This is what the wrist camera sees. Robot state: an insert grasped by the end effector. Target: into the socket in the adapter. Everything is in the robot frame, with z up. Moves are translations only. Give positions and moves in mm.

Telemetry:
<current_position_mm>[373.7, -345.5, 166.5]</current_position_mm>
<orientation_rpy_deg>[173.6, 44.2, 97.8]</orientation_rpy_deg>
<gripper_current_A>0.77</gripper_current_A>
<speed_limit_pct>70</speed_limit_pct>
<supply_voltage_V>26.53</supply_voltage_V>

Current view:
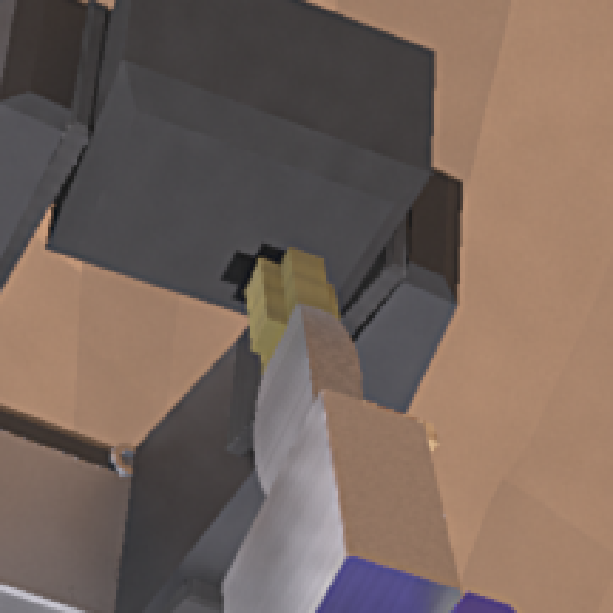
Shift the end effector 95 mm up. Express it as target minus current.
[0.0, 0.0, 95.0]
